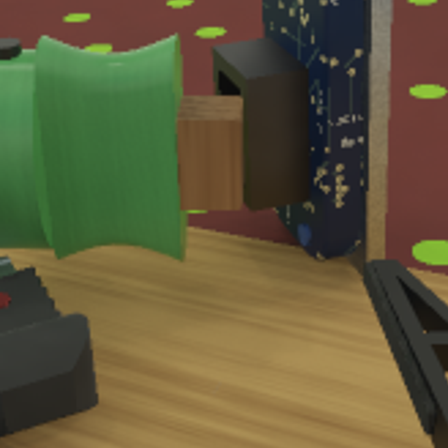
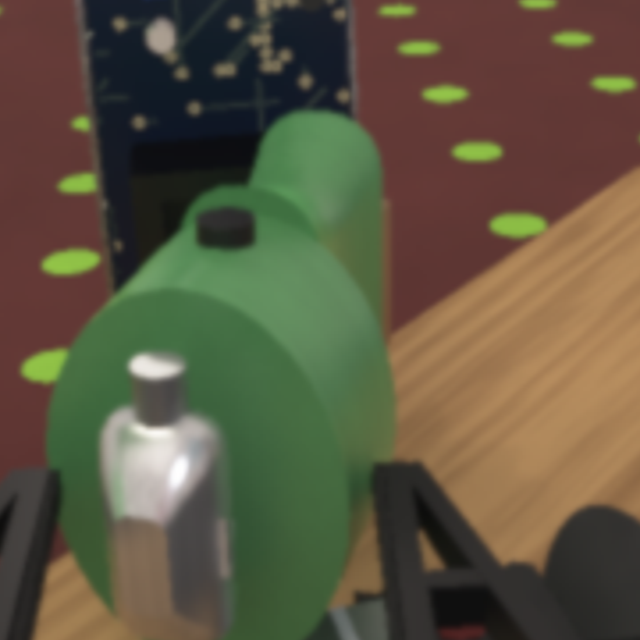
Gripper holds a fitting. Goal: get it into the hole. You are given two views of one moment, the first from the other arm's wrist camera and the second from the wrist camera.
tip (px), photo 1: (242, 152)
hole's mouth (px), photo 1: (231, 127)
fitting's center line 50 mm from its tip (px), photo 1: (20, 151)
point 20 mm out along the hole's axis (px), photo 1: (149, 142)
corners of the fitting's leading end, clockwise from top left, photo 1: (243, 98), (244, 180), (242, 207), (241, 122)
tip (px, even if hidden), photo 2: (347, 265)
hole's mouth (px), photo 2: (225, 276)
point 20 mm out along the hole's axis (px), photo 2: (232, 337)
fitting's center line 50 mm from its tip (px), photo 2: (235, 431)
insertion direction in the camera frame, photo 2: [-0.10, -0.43, 0.90]
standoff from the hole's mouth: 3.3 mm
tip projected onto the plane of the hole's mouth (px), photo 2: (345, 256)
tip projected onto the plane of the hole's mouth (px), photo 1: (256, 150)

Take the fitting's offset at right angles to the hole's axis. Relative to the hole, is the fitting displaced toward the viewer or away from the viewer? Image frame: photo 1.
Toward the viewer

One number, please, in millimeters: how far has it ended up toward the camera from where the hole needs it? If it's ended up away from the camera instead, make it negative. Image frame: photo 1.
+16.4 mm

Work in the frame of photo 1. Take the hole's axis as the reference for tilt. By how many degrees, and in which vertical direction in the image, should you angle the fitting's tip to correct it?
10° up

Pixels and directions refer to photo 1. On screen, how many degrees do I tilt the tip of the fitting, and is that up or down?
10°, up

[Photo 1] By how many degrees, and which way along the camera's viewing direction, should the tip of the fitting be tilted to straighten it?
19° away from the camera

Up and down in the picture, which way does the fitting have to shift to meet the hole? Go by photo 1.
Up

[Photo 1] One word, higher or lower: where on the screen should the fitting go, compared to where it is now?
higher

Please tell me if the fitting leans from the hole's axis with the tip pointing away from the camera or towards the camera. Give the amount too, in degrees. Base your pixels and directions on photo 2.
away, 4 deg
